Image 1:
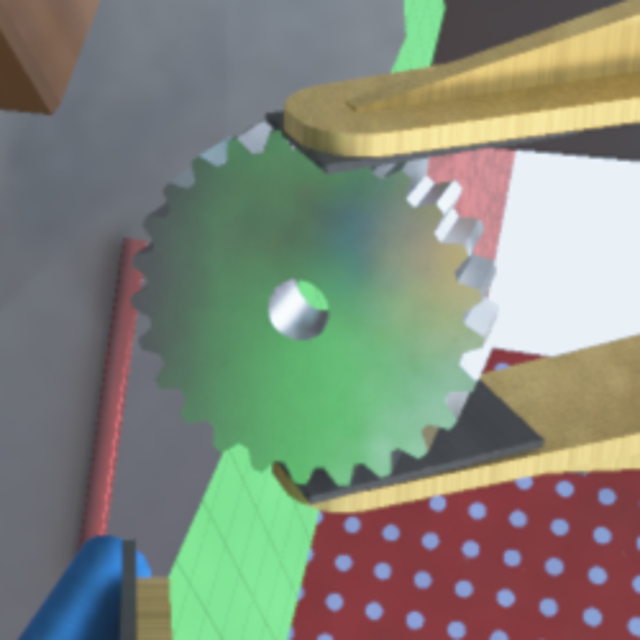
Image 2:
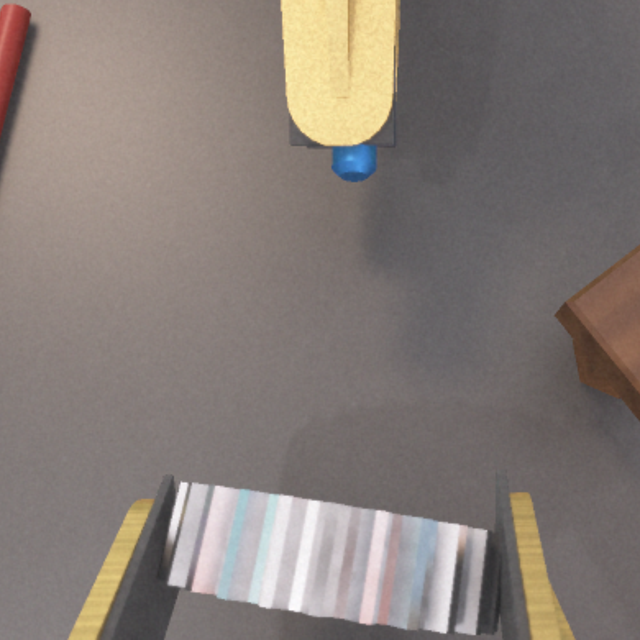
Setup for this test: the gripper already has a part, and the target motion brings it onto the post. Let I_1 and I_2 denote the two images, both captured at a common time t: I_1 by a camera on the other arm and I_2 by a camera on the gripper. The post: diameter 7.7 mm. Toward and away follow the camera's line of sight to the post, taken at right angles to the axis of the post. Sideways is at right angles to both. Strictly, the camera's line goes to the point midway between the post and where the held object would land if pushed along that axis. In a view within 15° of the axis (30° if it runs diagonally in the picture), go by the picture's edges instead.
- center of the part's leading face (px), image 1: (298,310)
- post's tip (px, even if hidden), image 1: (121,559)
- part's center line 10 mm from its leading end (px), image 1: (319,287)
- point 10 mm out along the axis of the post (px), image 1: (160,499)
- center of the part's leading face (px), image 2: (343,509)
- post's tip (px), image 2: (353,176)
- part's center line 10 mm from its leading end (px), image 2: (331,584)
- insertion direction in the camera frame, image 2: [-0.02, -0.91, 0.41]
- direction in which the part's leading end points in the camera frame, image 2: [0.15, -0.90, 0.40]
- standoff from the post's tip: 0.053 m
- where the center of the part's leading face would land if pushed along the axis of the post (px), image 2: (350,172)
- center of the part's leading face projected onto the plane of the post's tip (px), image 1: (138,568)
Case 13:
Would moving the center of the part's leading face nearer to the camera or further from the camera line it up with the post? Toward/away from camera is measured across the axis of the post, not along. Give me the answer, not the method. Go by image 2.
further
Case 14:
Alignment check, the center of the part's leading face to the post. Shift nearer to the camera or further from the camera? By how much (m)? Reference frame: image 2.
0.002 m further
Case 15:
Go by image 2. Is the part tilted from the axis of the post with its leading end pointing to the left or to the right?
right
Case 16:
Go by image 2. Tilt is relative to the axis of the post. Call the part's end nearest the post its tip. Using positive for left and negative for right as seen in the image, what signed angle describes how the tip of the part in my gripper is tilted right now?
-9°
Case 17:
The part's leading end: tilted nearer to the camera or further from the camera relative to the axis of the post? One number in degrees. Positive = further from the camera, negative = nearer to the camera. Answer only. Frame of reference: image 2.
-1
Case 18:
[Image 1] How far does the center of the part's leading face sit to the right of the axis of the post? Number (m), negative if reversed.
0.002
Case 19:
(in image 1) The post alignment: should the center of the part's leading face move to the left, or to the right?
left
